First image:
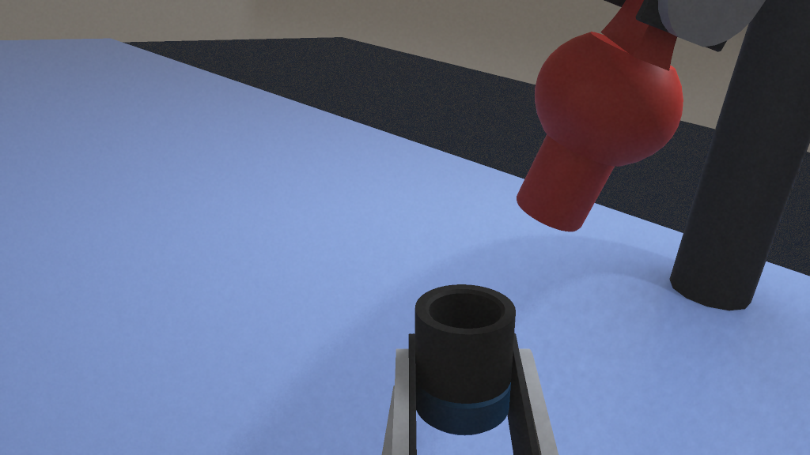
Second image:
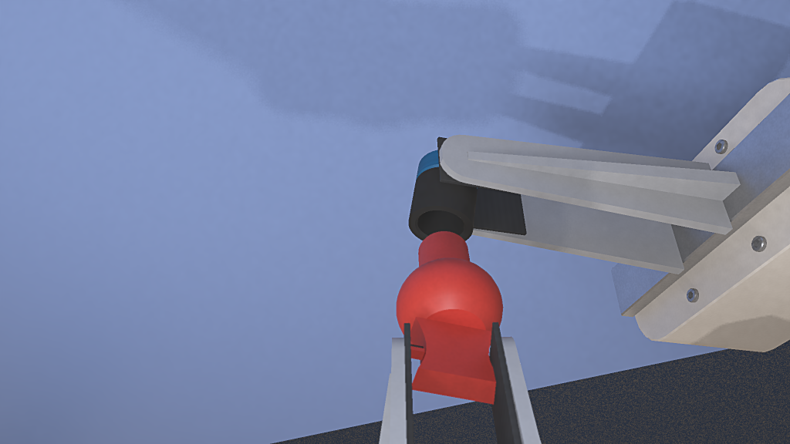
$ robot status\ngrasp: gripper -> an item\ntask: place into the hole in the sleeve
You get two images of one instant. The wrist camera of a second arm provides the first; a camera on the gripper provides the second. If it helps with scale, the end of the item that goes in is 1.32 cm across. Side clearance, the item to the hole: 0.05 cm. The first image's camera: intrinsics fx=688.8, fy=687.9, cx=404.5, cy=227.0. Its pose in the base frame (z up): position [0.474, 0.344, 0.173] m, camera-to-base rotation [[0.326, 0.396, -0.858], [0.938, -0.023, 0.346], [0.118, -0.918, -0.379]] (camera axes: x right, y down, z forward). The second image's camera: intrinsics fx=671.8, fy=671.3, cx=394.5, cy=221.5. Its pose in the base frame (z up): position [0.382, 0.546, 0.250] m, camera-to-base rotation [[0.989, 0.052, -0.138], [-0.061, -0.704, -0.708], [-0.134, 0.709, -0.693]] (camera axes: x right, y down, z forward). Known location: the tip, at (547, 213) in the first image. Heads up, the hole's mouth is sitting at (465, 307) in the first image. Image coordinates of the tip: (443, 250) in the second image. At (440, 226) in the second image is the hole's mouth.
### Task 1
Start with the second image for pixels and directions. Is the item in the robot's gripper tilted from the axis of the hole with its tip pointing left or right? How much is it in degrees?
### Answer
left, 8 degrees
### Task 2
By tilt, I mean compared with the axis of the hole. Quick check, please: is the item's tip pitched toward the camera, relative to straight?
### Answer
No
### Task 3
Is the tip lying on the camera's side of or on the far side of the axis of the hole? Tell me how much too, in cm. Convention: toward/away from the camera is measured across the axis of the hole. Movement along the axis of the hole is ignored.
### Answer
camera's side, 1.5 cm
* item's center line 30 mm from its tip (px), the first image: (625, 63)
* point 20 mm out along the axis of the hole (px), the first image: (468, 212)
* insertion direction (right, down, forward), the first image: [0.00, 0.92, 0.39]
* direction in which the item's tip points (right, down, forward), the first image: [-0.35, 0.84, 0.42]
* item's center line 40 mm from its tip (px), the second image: (454, 359)
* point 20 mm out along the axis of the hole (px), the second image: (432, 282)
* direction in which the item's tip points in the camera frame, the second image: [0.00, -0.55, 0.83]
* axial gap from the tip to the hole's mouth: 1.9 cm
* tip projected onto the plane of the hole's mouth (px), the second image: (450, 195)
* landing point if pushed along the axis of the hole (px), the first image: (540, 303)
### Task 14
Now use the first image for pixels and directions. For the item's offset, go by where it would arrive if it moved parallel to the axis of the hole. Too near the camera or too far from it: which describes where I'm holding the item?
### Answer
Too far from it.
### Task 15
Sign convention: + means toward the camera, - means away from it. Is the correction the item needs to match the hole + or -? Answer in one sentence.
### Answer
The correction is +.
